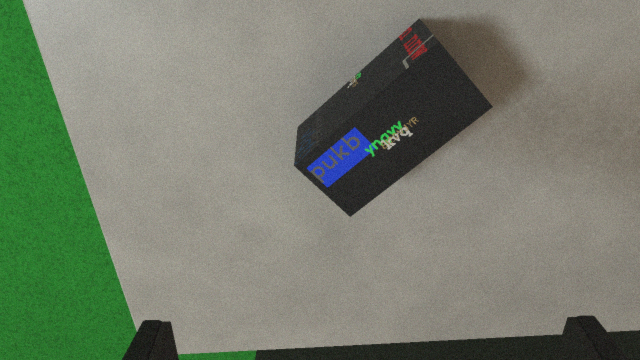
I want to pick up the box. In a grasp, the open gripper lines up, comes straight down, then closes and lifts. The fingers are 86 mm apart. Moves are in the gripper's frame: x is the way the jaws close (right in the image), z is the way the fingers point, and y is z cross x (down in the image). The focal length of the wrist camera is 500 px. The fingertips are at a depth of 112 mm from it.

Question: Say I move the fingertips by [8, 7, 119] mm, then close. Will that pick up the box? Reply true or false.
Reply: true

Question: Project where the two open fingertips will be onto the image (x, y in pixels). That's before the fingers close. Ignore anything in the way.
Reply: [262, 142] and [459, 139]

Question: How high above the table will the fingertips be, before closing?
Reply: 21 mm
